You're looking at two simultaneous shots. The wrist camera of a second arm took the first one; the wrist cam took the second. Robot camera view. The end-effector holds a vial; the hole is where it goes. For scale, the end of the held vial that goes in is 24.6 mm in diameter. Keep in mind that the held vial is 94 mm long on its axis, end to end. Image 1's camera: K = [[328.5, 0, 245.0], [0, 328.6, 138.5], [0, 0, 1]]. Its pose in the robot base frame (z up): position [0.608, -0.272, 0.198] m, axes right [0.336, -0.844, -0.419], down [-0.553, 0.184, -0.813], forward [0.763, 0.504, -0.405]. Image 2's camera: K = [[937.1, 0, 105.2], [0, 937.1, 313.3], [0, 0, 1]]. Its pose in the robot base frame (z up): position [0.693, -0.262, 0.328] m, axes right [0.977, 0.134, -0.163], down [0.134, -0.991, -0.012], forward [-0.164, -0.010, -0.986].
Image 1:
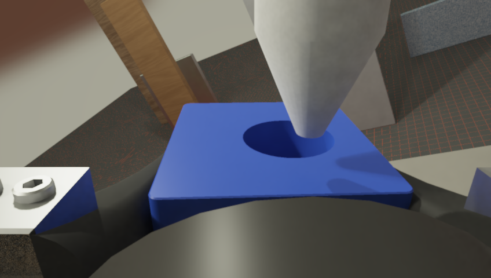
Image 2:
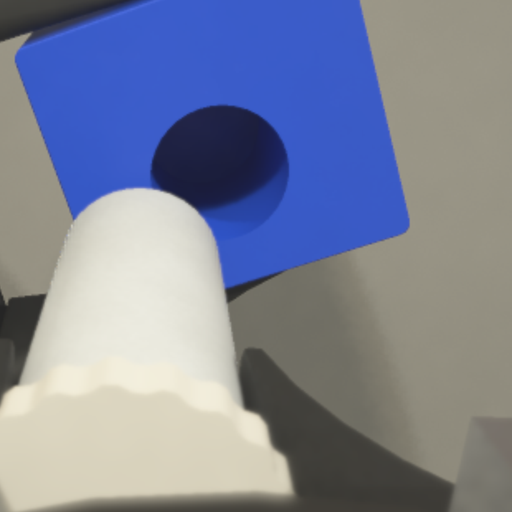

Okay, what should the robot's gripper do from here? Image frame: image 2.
Swing the vial's back end 2 degrees to the right, pivoting on its tip. Move the vial 15 mm to the right and 3 mm toward the viewer. Then guide it straight in.
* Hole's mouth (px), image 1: (288, 136)
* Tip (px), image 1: (309, 132)
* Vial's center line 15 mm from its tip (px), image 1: (314, 66)
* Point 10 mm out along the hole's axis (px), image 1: (290, 102)
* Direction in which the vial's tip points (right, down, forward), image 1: [0.02, 0.89, 0.45]
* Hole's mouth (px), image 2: (219, 174)
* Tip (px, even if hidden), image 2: (142, 223)
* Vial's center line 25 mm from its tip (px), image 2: (139, 271)
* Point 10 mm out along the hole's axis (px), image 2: (225, 189)
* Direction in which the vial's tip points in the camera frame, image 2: [0.06, -0.38, 0.92]
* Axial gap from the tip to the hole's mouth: 8 mm
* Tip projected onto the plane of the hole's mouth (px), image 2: (141, 210)
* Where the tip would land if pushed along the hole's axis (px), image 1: (306, 163)
